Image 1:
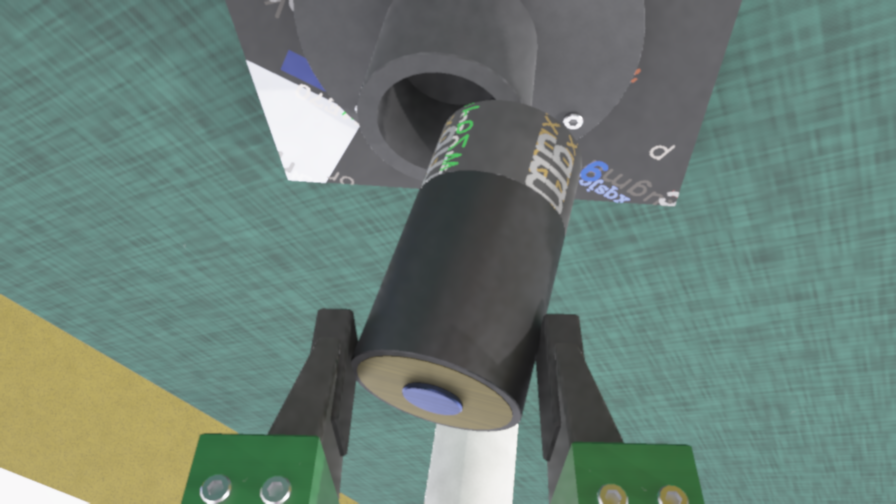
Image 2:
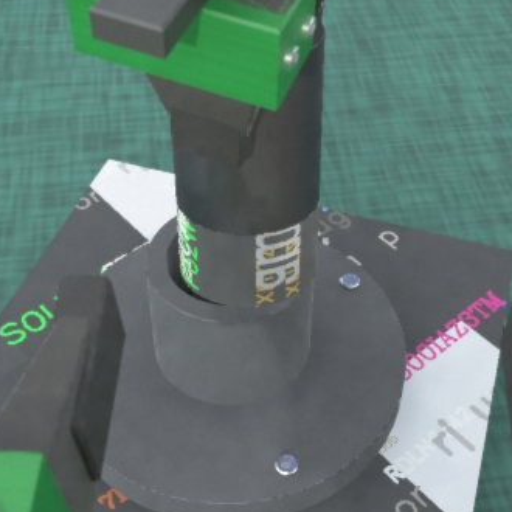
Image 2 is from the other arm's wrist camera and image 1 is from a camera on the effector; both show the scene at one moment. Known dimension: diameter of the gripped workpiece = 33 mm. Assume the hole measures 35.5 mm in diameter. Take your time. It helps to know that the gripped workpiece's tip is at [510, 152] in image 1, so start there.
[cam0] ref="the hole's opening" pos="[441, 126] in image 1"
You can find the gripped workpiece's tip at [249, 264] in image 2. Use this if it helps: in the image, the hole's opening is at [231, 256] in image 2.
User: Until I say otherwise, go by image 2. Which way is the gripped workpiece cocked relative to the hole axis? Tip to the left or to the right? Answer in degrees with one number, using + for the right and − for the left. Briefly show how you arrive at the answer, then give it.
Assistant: Tip at [249, 264]
20 mm back along its center line: [248, 195]
If it were straight, that would be at [249, 203]
The difference has a component of 0.8 px to the left
At about 4.38 px/mm, that's 0.8 / 4.38 = 0.2 mm
Its back end leans asin(0.2 / 20) = 1° that way, so its tip points to the right
Answer: 1
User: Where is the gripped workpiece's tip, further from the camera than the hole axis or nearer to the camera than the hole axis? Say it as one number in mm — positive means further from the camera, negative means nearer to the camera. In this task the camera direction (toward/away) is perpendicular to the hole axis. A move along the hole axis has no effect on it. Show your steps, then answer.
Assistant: Image 2: tip at [249, 264], hole at [231, 256]
Image 1: tip at [510, 152], hole at [441, 126]
Let g be the gap along the axis, d the offset away from image 2's camera, and s the offset to the right in image 2
s ≈ 4.6 mm
In image 2 it looks -2.0 mm out along the axis: 0.69 g + 0.72 d - 0.01 s = -2.0
In image 1 it looks 16.9 mm across the axis (right is positive): -0.85 d - 0.53 s = 16.9
Solving: g = 20.9 mm, d = -22.8 mm
Answer: -22.8
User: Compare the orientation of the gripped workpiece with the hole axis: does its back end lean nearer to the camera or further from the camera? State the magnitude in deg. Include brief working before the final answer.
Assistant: Tip at [249, 264]
20 mm back along its center line: [248, 195]
If it were straight, that would be at [249, 203]
The difference has a component of 9.6 px further from the camera
At about 2.96 px/mm, that's 9.6 / 2.96 = 3.2 mm
Its back end leans asin(3.2 / 20) = 9° that way, so its tip points nearer to the camera
Answer: further, 9 deg
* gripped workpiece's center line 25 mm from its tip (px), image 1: [483, 239]
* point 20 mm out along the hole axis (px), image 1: [430, 180]
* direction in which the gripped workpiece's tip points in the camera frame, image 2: [-0.02, 0.84, 0.55]
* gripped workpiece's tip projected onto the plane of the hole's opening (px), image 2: [249, 320]
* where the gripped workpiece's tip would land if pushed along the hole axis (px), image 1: [517, 94]
